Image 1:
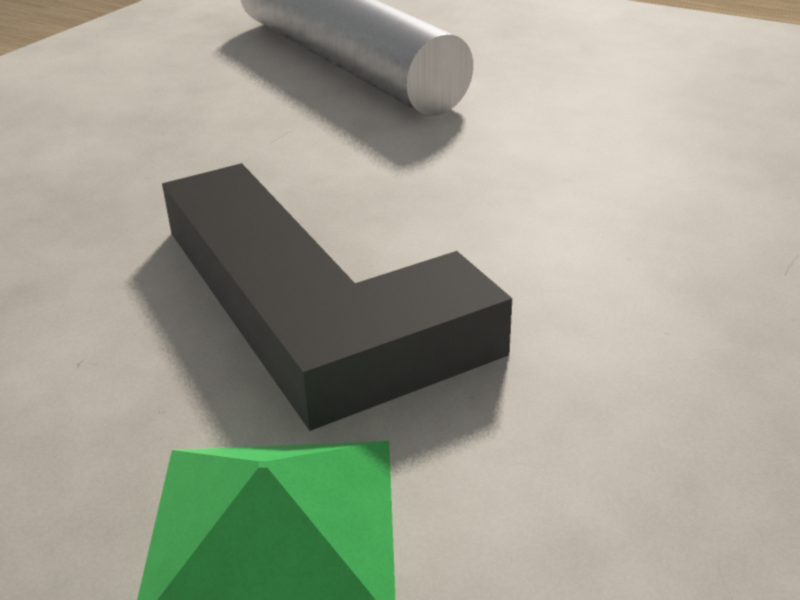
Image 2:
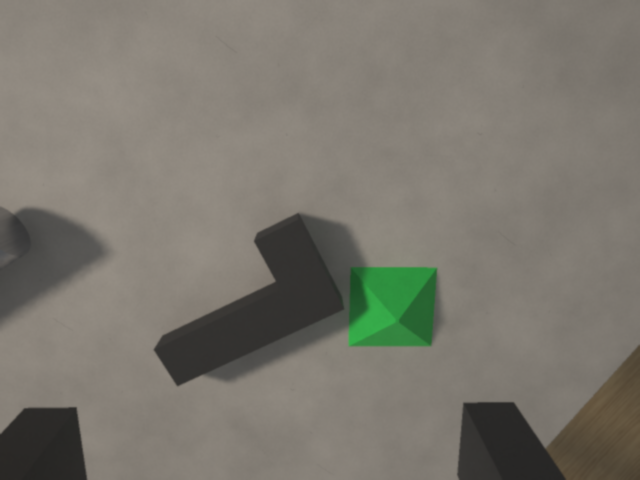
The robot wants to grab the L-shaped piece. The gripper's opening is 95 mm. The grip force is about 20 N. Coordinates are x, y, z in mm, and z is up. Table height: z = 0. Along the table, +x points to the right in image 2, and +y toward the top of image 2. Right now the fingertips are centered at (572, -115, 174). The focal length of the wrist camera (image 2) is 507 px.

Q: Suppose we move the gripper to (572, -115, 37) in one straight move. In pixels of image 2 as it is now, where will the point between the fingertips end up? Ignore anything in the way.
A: (291, 267)

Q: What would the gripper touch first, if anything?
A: Nothing

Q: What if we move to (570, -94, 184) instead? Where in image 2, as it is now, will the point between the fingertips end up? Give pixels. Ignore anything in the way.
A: (258, 386)

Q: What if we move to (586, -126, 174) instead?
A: (327, 474)
